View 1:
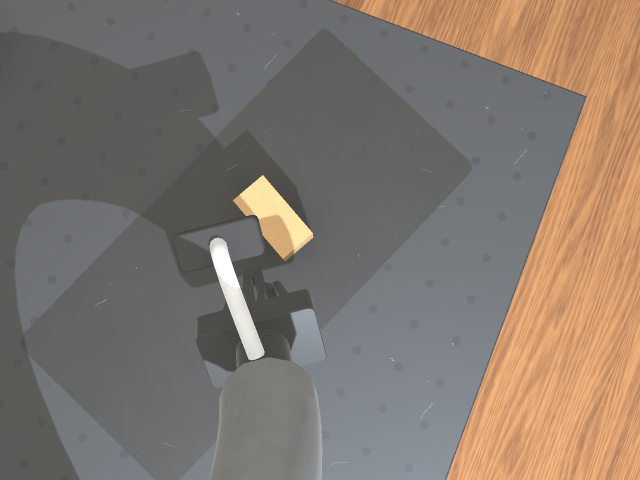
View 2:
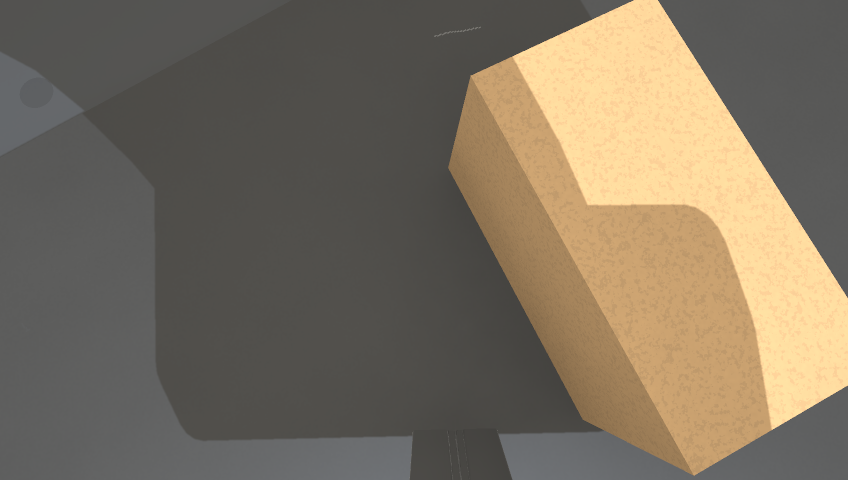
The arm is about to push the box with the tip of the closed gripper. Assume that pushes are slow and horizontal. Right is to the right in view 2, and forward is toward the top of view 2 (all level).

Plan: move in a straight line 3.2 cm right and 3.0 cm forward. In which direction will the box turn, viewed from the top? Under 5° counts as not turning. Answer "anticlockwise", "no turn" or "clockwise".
anticlockwise
